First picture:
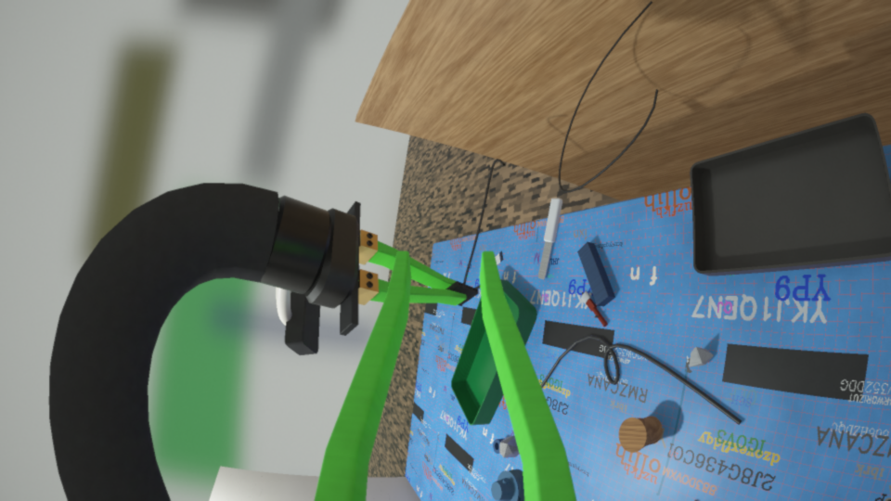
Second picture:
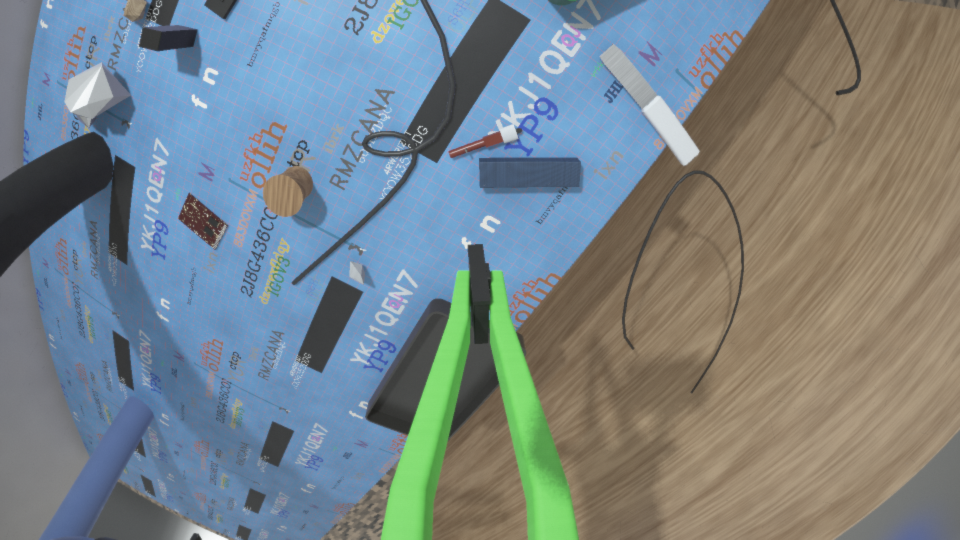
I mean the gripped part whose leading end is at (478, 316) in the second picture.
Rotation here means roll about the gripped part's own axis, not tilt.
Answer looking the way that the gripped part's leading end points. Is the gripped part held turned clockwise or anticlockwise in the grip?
anticlockwise

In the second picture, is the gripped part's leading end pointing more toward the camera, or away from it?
away

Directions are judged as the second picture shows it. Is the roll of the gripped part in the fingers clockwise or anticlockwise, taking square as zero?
anticlockwise

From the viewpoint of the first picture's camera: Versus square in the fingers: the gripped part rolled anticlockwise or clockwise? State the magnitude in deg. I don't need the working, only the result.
clockwise, 5.1°
